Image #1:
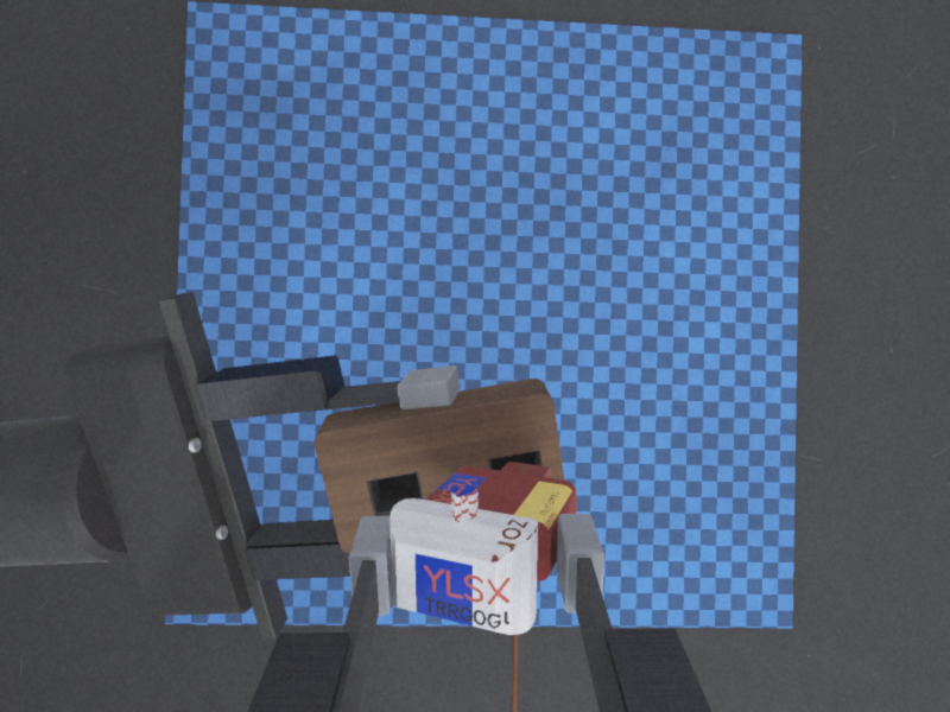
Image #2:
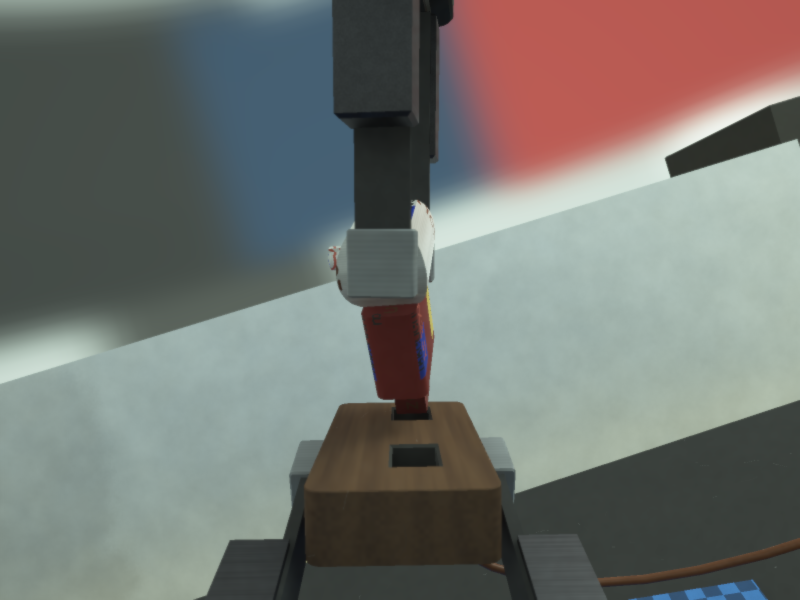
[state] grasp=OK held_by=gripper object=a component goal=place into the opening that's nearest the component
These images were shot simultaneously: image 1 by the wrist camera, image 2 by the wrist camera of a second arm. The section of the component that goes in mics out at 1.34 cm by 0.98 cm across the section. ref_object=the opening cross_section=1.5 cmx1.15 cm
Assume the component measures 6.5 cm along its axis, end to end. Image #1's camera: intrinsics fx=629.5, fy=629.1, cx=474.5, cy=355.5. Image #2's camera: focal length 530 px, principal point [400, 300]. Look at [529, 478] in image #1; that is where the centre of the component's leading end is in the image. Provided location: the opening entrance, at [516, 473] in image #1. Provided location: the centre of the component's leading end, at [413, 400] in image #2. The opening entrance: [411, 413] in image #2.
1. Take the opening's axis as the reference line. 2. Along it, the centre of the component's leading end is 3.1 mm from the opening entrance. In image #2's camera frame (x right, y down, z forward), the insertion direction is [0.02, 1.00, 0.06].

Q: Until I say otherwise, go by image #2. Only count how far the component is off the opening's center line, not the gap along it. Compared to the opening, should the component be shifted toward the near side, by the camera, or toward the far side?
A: Toward the near side, 3.6 mm.

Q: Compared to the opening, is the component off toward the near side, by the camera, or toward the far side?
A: Toward the far side, 3.6 mm.

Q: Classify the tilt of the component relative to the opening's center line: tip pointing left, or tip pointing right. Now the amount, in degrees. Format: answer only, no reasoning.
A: right, 7°

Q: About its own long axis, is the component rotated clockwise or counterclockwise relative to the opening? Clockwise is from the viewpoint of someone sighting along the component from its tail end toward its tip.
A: clockwise

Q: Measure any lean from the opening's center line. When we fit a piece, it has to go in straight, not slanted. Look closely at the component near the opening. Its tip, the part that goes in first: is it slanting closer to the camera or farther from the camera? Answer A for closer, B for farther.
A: B

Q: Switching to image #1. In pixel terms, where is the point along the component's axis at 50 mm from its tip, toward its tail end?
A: [469, 554]

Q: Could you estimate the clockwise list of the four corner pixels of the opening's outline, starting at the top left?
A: [490, 460], [537, 452], [542, 485], [496, 493]

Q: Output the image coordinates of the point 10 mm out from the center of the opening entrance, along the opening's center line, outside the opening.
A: [520, 487]

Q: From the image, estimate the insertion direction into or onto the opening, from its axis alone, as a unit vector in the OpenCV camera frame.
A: [-0.06, -0.26, 0.96]

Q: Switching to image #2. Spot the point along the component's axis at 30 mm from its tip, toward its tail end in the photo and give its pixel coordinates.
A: [401, 323]

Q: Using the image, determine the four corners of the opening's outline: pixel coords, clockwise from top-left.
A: [393, 407], [427, 406], [430, 419], [393, 419]

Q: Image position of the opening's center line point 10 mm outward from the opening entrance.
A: [410, 382]

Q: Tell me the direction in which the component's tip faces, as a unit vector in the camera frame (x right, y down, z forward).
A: [0.14, 0.88, 0.46]

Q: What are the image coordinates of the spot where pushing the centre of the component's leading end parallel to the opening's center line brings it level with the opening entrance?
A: [414, 410]

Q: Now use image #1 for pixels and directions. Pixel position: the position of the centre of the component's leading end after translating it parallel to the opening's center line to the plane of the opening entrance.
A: [528, 474]

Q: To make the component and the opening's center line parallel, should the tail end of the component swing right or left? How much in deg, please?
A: right, 23°

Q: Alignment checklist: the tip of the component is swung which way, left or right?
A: right
